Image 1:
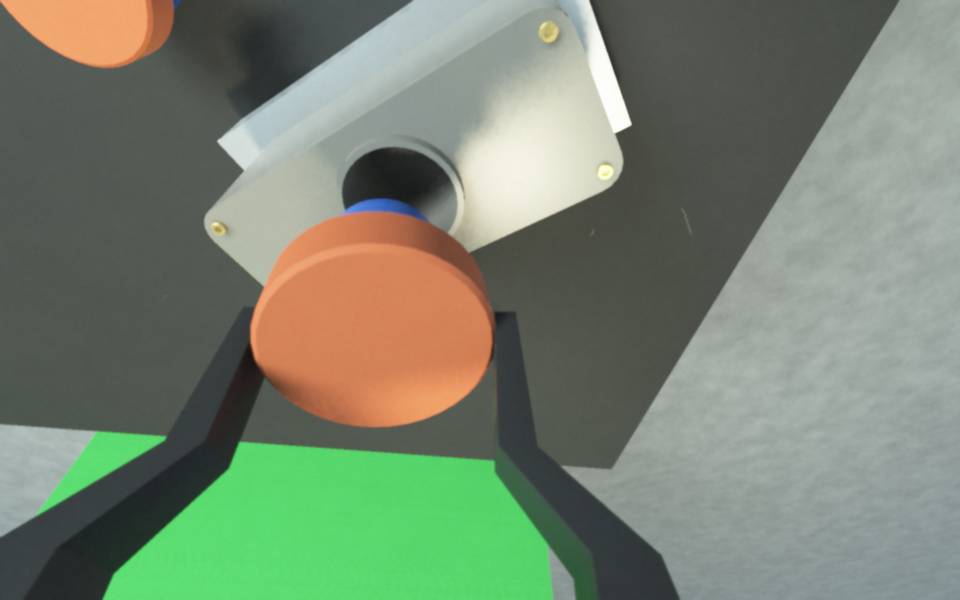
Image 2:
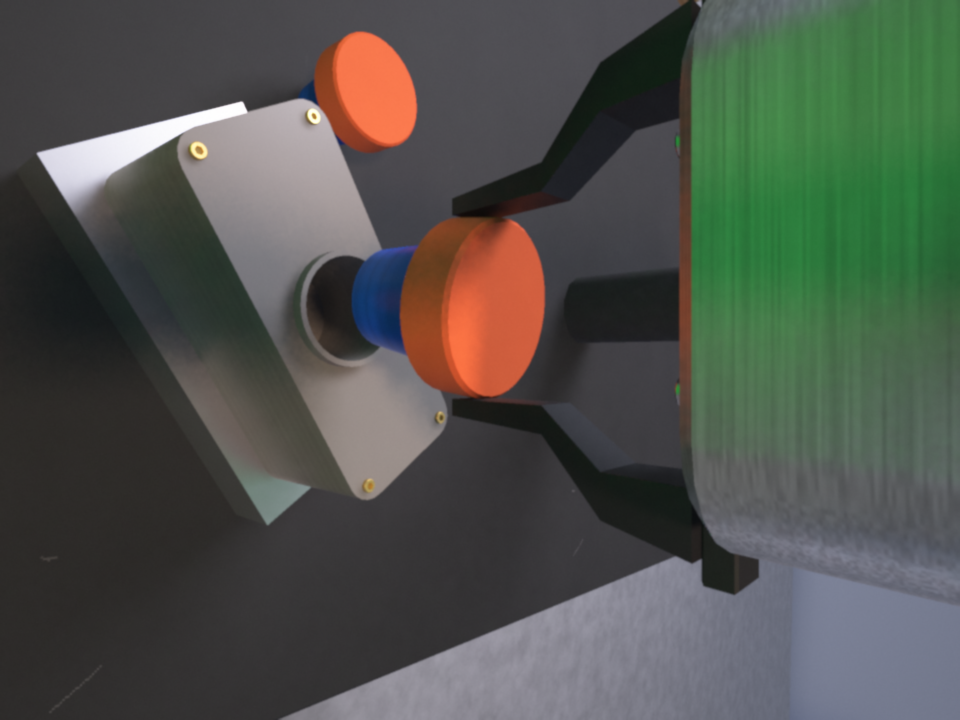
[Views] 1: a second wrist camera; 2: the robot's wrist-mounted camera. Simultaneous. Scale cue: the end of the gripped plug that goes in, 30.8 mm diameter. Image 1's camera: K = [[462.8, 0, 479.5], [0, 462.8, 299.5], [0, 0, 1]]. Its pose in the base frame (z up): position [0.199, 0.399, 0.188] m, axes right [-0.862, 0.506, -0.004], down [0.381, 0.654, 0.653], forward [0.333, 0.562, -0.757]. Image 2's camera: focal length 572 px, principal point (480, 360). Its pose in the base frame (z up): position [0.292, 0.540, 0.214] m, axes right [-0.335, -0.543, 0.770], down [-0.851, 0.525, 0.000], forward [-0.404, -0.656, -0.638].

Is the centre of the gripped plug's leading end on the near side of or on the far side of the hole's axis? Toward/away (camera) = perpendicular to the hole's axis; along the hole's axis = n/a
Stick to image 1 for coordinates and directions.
far side
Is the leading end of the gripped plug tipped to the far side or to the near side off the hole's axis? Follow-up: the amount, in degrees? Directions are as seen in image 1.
7 degrees to the far side
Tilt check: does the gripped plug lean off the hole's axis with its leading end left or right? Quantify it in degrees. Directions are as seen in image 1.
6 degrees left
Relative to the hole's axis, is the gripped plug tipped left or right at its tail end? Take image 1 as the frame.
right
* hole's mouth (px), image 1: (400, 202)
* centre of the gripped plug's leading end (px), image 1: (384, 249)
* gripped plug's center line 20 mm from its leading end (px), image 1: (382, 297)
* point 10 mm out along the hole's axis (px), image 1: (395, 222)
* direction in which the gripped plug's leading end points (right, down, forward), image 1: [-0.14, -0.58, 0.80]
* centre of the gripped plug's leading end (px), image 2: (388, 298)
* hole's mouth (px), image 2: (351, 308)
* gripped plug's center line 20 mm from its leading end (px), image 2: (445, 304)
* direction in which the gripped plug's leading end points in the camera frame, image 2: [-0.81, -0.14, 0.56]
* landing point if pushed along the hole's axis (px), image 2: (345, 302)
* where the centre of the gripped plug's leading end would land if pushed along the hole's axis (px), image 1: (395, 210)
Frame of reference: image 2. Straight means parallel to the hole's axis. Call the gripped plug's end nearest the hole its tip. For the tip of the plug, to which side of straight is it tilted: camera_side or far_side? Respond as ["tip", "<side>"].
["tip", "camera_side"]
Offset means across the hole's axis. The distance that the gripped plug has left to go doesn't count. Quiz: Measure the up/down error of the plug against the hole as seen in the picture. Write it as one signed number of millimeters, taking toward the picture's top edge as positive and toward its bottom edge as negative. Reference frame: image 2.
+2 mm
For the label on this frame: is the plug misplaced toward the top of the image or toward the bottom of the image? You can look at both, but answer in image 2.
Top
